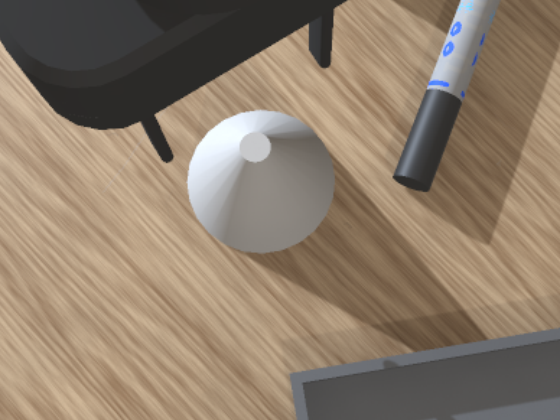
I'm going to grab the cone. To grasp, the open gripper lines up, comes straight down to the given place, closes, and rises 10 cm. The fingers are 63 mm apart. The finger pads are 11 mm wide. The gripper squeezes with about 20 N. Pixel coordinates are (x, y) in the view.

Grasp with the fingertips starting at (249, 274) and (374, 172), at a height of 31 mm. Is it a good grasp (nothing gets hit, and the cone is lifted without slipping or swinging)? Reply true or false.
false
